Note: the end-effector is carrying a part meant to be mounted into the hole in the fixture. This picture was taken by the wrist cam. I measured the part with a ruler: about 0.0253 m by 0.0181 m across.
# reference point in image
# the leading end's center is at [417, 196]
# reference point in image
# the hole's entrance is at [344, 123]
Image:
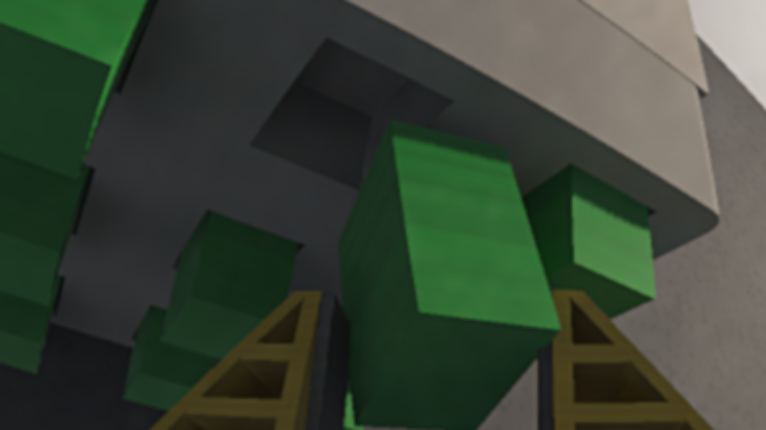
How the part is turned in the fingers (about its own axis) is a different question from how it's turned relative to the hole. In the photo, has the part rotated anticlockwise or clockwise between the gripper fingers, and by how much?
It has rotated 28° clockwise between the fingers.
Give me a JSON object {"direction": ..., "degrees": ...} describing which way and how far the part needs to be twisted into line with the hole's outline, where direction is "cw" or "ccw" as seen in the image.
{"direction": "cw", "degrees": 11}
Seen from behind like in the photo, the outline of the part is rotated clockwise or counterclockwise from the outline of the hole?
counterclockwise
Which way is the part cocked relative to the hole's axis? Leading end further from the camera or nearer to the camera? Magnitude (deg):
further, 13°
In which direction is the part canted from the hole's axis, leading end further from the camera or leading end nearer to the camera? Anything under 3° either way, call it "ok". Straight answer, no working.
further
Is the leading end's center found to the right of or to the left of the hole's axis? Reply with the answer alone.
right
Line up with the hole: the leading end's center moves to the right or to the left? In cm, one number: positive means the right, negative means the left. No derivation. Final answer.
-1.26
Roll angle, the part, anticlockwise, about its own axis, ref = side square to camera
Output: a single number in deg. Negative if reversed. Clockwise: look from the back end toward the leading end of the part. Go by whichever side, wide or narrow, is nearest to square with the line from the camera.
-28
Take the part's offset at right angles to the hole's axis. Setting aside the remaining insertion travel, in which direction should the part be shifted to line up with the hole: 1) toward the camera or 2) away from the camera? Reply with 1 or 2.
1
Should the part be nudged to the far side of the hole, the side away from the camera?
No
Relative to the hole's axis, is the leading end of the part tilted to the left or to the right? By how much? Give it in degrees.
left, 10°
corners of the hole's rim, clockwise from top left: [326, 37], [454, 100], [359, 190], [248, 145]
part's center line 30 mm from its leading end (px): [446, 358]
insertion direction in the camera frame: [0.00, -0.90, 0.44]
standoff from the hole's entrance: 0.56 cm
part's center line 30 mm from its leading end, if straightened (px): [400, 379]
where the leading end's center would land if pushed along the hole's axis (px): [420, 167]
